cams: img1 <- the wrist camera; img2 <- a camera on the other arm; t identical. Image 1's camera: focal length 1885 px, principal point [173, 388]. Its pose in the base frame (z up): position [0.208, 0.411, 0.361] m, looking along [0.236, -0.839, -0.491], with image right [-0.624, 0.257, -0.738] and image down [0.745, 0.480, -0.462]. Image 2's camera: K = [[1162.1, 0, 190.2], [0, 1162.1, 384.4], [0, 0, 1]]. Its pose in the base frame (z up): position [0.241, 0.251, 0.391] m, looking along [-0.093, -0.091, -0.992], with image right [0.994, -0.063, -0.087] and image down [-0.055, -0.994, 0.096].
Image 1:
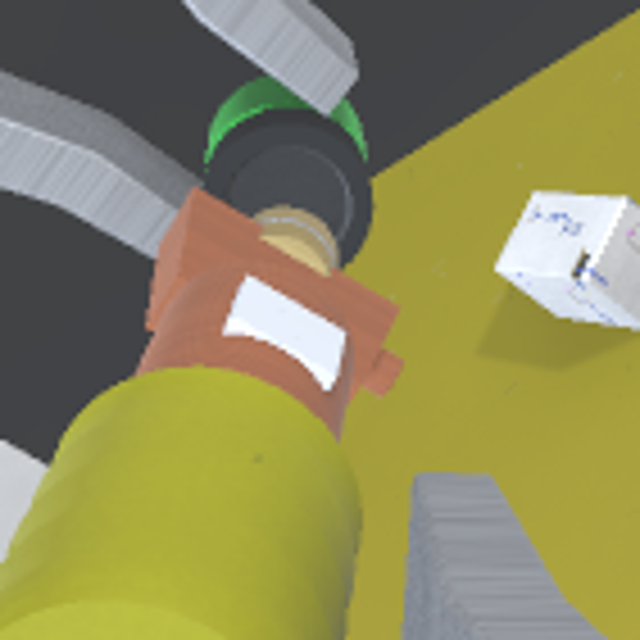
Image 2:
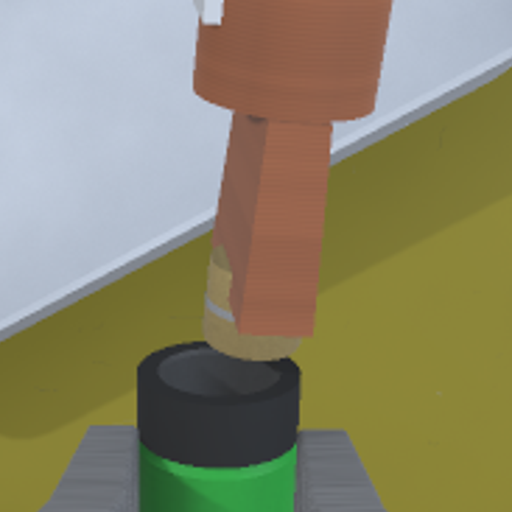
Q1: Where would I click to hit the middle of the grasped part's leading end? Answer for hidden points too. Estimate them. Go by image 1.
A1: [286, 255]
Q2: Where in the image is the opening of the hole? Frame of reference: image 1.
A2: [287, 207]
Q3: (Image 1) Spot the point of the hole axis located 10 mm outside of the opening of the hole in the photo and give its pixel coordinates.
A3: [287, 237]
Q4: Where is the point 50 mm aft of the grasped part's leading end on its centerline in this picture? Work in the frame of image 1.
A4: [218, 466]
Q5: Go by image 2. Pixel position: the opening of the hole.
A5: [219, 370]
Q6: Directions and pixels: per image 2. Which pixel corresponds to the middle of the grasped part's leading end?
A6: [251, 338]
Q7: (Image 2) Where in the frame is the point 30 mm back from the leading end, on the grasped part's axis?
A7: [287, 64]
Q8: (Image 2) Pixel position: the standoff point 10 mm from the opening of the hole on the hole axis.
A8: [221, 283]
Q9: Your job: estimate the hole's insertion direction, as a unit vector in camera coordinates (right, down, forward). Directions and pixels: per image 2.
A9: [-0.01, 0.91, 0.40]
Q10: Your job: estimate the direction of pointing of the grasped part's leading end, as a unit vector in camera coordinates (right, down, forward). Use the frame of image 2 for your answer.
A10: [-0.09, 0.88, 0.47]
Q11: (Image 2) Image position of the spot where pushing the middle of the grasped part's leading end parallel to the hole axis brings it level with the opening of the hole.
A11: [250, 362]
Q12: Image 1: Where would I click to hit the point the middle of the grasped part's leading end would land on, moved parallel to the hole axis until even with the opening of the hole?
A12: [285, 247]
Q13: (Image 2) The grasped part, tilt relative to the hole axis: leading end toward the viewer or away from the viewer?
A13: away
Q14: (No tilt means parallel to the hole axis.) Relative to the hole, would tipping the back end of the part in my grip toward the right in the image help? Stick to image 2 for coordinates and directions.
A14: No
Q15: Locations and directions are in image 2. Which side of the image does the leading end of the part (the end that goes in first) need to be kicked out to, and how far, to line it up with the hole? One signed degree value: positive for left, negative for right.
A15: -5°
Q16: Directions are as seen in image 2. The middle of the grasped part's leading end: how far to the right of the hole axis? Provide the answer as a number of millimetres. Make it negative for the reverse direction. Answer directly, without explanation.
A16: +3.4
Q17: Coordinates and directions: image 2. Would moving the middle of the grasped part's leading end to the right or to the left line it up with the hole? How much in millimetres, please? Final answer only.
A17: left, 3.4 mm
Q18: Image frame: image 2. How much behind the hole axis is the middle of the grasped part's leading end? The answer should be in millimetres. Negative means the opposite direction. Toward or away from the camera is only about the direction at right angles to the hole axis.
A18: +2.6
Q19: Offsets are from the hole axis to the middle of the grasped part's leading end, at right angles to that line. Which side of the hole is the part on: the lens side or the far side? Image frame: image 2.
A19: the far side
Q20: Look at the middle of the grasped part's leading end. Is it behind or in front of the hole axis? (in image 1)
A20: behind
